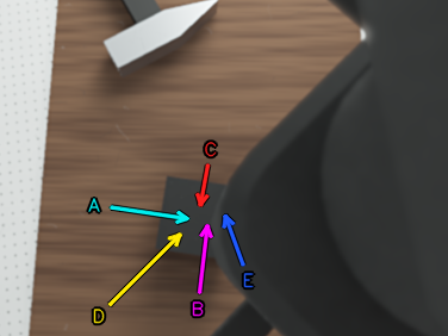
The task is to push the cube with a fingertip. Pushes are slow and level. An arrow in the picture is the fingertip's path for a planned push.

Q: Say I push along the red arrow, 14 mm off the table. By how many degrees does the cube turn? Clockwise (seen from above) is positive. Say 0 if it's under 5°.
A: 0
